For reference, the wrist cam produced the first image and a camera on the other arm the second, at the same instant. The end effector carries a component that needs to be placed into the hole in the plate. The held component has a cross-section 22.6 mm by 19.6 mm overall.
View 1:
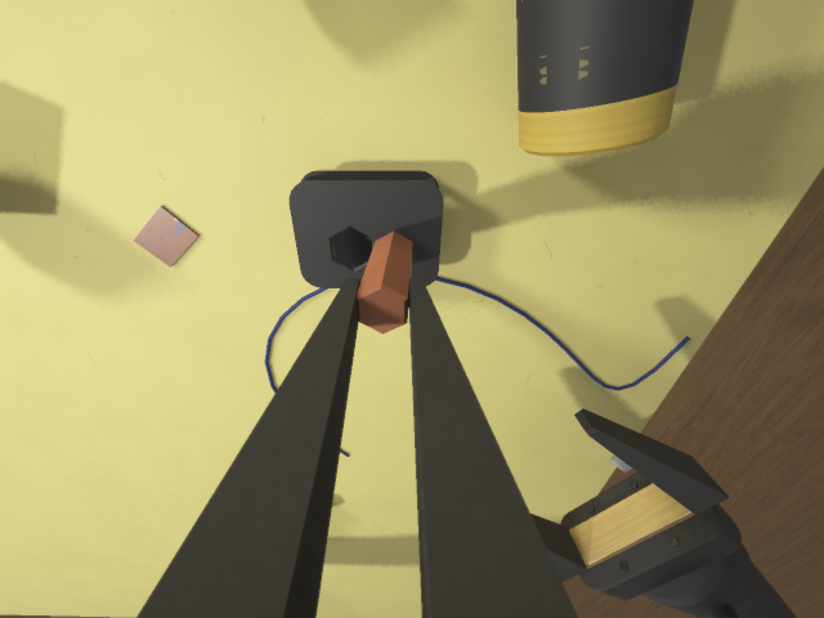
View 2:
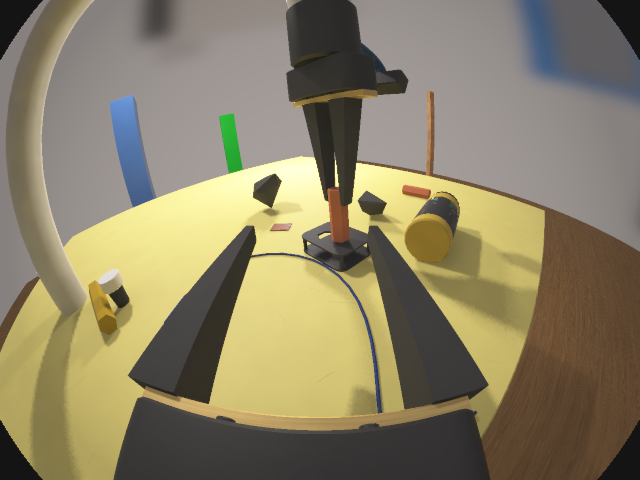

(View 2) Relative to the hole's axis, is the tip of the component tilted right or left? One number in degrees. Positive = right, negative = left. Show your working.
Tip at (340, 239)
50 mm back along its center line: (337, 198)
If it were straight, that would be at (338, 199)
The difference has a component of 0.4 px left
At about 0.9 px/mm, that's 0.4 / 0.9 = 0.4 mm
Its tail end leans asin(0.4 / 50) = 0° that way
So: 0
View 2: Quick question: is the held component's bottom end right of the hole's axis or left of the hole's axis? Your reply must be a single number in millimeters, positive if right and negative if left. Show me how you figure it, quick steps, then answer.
Tip at (340, 239), hole at (327, 235)
Gap along the axis ≈ 2.2 mm
Pushed straight in, it lands at (340, 241)
Its miss has a component of 12.7 px right
Scale that way ≈ 0.81 px/mm
Offset = 12.7 / 0.81 = 15.7 mm
So: 15.7
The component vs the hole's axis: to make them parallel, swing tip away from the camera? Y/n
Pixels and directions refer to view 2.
yes
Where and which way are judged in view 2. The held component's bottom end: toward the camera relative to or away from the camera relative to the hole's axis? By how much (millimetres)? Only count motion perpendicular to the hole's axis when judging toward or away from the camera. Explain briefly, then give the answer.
View 2: tip at (340, 239), hole at (327, 235)
View 1: tip at (394, 250), hole at (352, 249)
Let g be the gap along the axis, d the offset away from view 2's camera, and s the offset to the right in view 2
s ≈ 15.7 mm
In view 2 it looks -6.1 mm out along the axis: 0.88 g + 0.47 d - 0.01 s = -6.1
In view 1 it looks 21.6 mm across the axis (right is positive): -0.91 d + 0.42 s = 21.6
Solving: g = 2.1 mm, d = -16.5 mm
So: toward, 16.5 mm
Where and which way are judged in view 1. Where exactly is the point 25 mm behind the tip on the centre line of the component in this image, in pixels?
(390, 270)
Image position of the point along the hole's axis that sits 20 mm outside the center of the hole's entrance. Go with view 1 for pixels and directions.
(347, 266)
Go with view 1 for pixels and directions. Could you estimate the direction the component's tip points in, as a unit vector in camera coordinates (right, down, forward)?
[0.07, -0.50, 0.87]
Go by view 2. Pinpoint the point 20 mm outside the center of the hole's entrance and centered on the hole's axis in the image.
(326, 221)
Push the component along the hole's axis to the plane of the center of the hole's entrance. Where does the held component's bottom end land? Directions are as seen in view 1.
(394, 248)
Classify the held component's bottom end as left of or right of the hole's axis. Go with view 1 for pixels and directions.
right
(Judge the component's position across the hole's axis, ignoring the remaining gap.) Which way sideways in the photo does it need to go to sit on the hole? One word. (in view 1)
left
